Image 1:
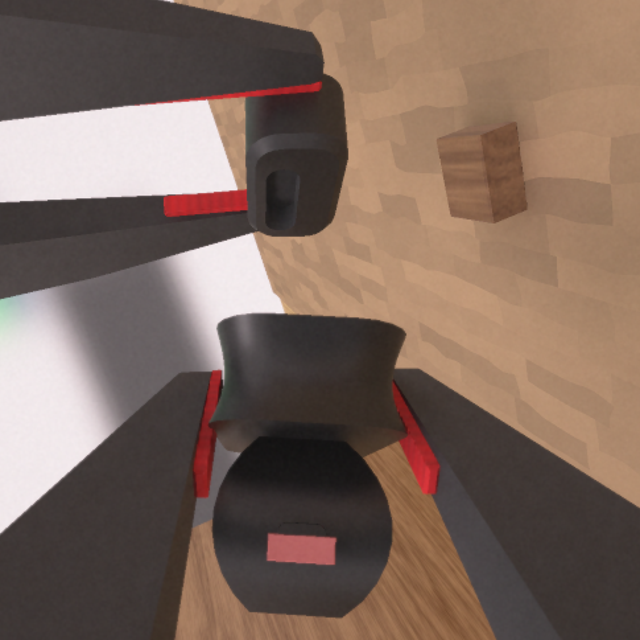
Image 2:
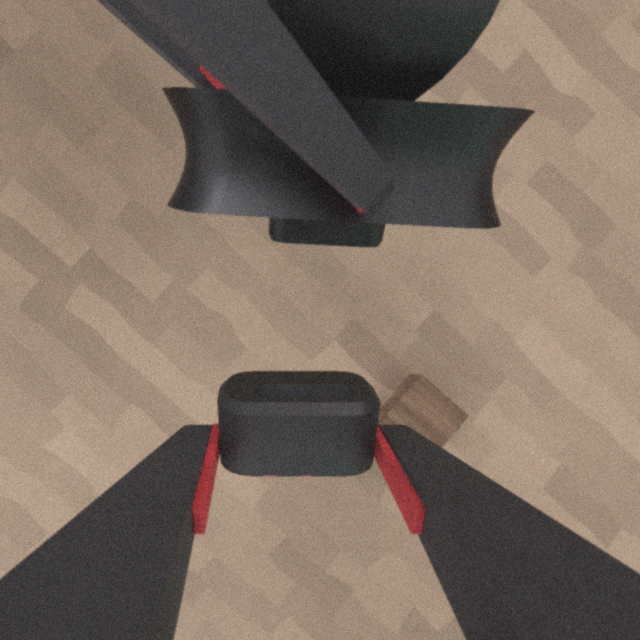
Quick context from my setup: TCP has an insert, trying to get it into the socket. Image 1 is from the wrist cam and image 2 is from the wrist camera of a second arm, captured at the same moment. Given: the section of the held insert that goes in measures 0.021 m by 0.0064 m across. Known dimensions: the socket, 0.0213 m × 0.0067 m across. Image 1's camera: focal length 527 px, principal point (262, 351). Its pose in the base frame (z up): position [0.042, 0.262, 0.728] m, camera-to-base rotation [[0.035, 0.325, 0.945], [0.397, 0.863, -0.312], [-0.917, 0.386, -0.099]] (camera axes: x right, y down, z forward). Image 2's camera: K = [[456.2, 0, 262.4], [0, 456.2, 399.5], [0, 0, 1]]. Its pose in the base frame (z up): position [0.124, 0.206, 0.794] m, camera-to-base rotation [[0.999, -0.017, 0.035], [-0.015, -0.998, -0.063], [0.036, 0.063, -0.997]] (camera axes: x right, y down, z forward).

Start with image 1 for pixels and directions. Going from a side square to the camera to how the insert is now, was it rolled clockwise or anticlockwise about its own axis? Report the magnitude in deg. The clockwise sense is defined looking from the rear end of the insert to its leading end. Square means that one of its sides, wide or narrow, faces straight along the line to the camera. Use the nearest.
3° clockwise
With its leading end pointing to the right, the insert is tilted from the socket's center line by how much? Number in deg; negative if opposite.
+5
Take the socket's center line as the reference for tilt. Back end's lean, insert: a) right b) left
b
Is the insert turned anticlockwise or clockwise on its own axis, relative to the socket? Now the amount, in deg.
0°
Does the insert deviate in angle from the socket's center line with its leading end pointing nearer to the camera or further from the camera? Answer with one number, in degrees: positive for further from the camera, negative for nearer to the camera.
-3
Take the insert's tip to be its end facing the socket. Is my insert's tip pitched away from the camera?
No.
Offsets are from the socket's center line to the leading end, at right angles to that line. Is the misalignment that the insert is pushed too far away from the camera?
Yes
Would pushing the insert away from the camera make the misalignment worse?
Yes
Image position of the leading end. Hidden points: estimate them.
(303, 334)
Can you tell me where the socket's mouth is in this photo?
(281, 202)
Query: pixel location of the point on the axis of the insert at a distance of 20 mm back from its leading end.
(299, 436)
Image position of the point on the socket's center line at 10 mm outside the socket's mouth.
(283, 244)
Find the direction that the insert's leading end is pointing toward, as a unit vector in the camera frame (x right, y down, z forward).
[0.06, -0.96, 0.28]
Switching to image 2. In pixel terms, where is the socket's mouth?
(305, 390)
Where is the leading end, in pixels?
(324, 241)
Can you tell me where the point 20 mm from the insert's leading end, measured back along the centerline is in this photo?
(339, 113)
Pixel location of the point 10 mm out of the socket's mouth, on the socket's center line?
(307, 344)
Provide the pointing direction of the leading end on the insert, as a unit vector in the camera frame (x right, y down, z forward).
[-0.05, 0.86, 0.51]
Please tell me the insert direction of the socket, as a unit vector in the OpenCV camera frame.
[0.00, 0.90, 0.44]
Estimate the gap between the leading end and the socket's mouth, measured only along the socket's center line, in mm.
28.5
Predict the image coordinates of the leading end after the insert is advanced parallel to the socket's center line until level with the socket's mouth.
(316, 383)
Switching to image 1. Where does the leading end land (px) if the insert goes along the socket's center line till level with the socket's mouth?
(298, 209)
